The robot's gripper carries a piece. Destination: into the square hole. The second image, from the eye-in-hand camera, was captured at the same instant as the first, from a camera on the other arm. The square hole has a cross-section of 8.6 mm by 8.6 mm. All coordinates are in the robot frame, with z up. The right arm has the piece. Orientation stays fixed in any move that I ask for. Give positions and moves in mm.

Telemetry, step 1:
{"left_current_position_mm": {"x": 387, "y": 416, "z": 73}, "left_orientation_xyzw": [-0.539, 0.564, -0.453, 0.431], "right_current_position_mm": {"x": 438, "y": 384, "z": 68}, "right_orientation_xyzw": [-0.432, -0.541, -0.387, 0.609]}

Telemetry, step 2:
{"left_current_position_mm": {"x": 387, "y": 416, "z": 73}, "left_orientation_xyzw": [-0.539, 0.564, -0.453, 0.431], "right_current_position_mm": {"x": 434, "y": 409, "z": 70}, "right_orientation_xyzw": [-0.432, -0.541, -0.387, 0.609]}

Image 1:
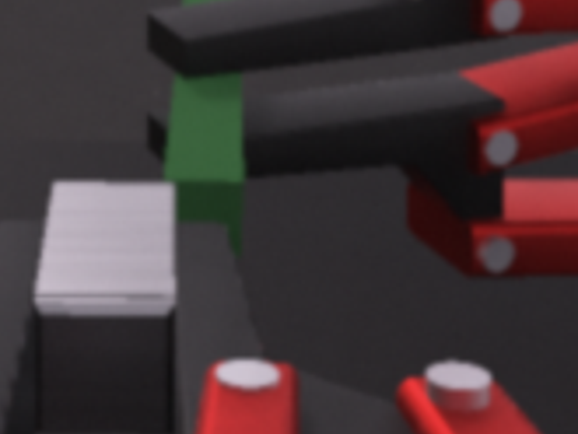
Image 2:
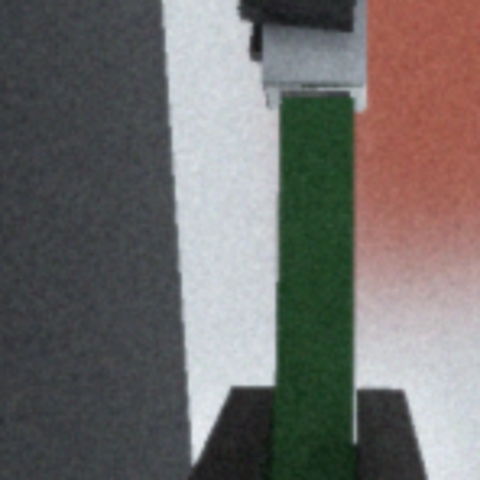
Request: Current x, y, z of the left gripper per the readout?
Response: {"x": 387, "y": 416, "z": 73}

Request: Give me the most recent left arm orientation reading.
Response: [-0.539, 0.564, -0.453, 0.431]

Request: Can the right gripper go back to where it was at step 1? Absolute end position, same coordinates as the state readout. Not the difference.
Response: {"x": 438, "y": 384, "z": 68}
